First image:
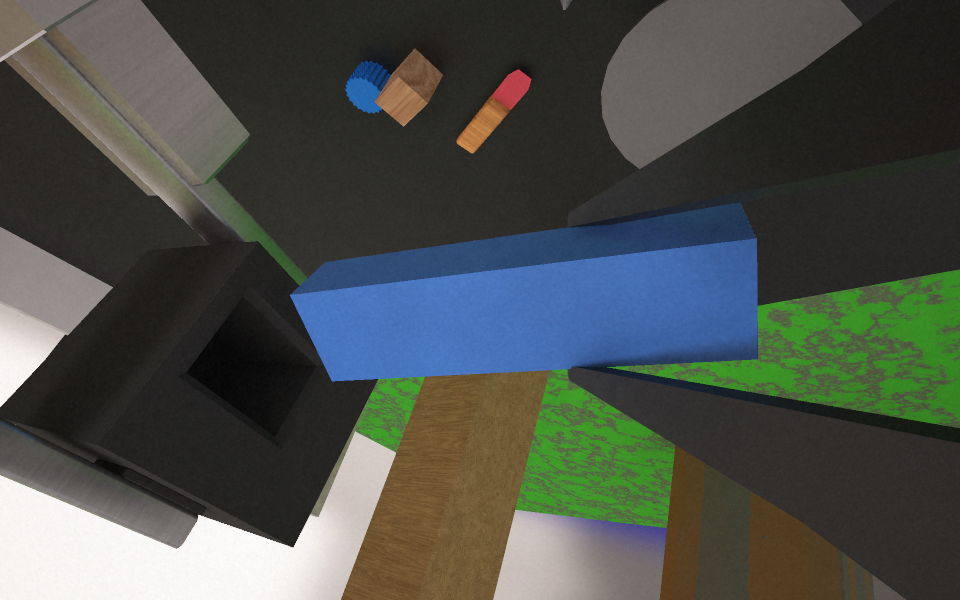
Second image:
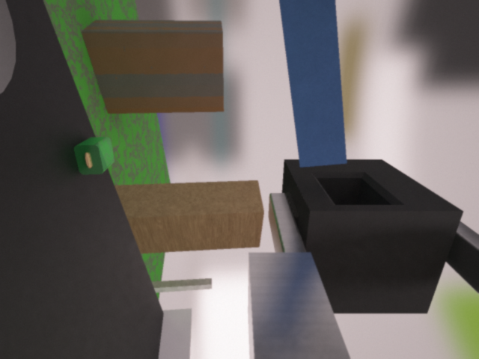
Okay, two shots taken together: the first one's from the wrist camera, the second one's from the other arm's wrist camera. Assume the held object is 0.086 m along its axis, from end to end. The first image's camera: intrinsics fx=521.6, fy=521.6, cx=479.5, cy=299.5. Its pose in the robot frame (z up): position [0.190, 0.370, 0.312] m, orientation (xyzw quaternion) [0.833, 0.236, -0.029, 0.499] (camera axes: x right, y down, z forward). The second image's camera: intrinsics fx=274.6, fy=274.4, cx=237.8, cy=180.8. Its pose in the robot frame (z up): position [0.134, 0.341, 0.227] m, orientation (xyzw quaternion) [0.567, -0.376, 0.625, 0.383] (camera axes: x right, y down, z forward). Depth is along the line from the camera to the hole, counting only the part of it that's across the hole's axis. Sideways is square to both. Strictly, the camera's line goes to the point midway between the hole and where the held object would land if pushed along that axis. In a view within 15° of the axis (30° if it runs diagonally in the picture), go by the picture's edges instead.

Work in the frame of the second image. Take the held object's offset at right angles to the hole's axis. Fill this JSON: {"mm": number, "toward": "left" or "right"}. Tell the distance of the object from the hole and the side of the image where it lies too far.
{"mm": 11, "toward": "left"}

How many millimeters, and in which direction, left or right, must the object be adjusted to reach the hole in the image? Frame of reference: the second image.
11 mm, right

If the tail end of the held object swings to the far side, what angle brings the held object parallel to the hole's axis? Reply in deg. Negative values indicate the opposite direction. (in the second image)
0

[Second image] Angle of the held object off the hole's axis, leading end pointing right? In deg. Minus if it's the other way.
12

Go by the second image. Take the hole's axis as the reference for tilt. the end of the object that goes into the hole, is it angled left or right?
right

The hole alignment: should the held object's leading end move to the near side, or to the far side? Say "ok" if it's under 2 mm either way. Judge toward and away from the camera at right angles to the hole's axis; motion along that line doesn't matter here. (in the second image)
far side

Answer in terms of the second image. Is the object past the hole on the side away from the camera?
No

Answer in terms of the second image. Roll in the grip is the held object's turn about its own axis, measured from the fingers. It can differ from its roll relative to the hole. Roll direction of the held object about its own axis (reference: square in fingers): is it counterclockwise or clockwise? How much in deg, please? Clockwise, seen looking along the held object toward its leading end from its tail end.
counterclockwise, 31 degrees

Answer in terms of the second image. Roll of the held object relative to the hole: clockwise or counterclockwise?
clockwise
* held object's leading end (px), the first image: (328, 321)
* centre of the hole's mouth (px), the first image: (265, 369)
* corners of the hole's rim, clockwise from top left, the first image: (248, 296), (322, 366), (280, 437), (192, 373)
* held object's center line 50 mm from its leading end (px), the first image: (542, 300)
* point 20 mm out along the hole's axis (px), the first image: (328, 375)
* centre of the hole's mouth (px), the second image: (351, 186)
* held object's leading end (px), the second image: (324, 156)
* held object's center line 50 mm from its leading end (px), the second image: (309, 2)
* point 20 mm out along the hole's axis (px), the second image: (360, 136)
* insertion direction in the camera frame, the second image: [0.00, 0.92, 0.38]
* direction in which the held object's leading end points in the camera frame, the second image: [0.19, 0.93, 0.31]
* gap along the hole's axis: 13 mm
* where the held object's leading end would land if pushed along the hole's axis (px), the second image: (320, 188)
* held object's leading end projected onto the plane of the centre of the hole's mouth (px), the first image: (289, 320)

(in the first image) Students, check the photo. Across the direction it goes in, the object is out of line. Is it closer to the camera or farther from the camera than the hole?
Farther

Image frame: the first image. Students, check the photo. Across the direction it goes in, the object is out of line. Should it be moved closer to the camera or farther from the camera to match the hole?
Closer
